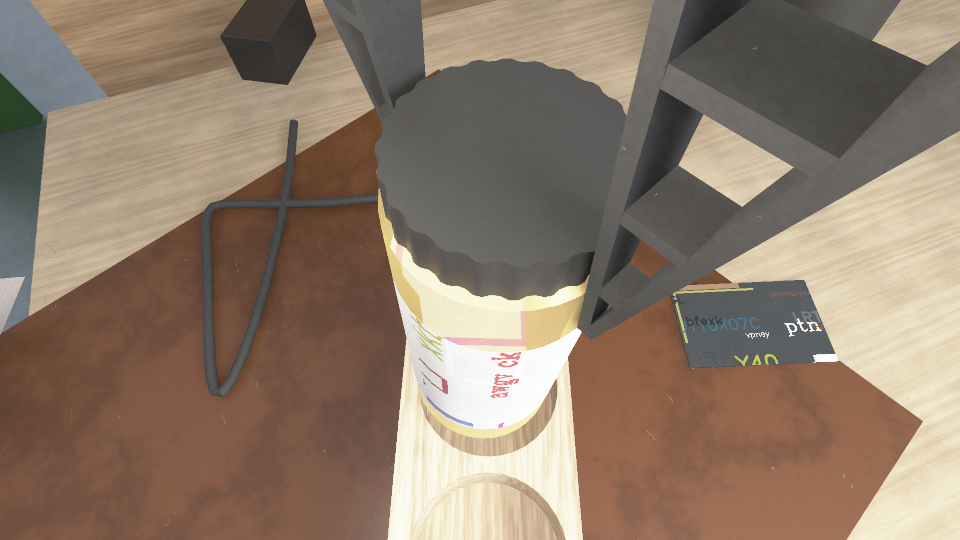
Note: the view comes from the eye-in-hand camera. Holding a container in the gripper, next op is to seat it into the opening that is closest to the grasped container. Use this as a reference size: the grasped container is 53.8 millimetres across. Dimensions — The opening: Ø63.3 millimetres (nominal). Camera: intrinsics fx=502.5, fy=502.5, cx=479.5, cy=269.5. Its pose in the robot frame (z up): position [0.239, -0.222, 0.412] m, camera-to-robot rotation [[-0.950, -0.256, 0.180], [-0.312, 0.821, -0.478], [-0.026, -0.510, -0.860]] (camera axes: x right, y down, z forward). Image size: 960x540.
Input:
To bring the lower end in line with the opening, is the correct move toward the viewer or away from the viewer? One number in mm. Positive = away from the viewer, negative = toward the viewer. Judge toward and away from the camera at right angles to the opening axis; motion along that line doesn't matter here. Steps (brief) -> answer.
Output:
Lower end at [482, 371], opening at [488, 384]
Gap along the axis ≈ 25.9 mm
Pushed straight in, it lands at [483, 390]
Its miss has a component of 6.3 px toward the viewer
Scale that way ≈ 2.14 px/mm
Offset = 6.3 / 2.14 = 2.9 mm
=> 2.9
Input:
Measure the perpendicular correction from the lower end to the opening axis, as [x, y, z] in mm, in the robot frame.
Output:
[-1.0, -3.5, 0.0]
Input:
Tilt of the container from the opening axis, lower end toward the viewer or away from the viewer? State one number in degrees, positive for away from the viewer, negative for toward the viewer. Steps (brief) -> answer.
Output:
Lower end at [482, 371]
50 mm back along its center line: [489, 322]
If it were straight, that would be at [479, 319]
The difference has a component of 2.7 px toward the viewer
At about 2.81 px/mm, that's 2.7 / 2.81 = 1.0 mm
Its upper end leans asin(1.0 / 50) = 1° that way, so its lower end points away from the viewer
=> 1
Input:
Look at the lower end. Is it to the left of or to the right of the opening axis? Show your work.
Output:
Lower end at [482, 371], opening at [488, 384]
Gap along the axis ≈ 25.9 mm
Pushed straight in, it lands at [483, 390]
Its miss has a component of 4.7 px to the left
Scale that way ≈ 2.19 px/mm
Offset = 4.7 / 2.19 = 2.1 mm
=> left
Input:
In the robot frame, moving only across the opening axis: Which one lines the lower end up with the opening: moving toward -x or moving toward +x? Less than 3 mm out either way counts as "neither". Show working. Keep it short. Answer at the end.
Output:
Move to the right ≈ 2.2 mm, along [-0.94, -0.35, 0.00]
Move away from the viewer ≈ 2.9 mm, along [0.35, -0.94, 0.00]
x: 2.2 × -0.94 + 2.9 × 0.35 = -1.1 mm
=> neither
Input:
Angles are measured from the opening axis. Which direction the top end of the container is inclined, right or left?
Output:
It is inclined to the right.
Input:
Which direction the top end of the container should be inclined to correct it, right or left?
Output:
It should be inclined to the left.
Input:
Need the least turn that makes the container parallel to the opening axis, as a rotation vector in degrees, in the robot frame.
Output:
[0, 4, 0]
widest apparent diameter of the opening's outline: 138 px
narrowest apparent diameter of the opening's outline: 134 px
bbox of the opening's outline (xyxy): [419, 321, 557, 455]
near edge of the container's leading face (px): [485, 433]
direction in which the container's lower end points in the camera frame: [-0.04, 0.50, 0.87]
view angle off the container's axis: 18°
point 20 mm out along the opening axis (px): [487, 369]
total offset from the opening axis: 3.6 mm
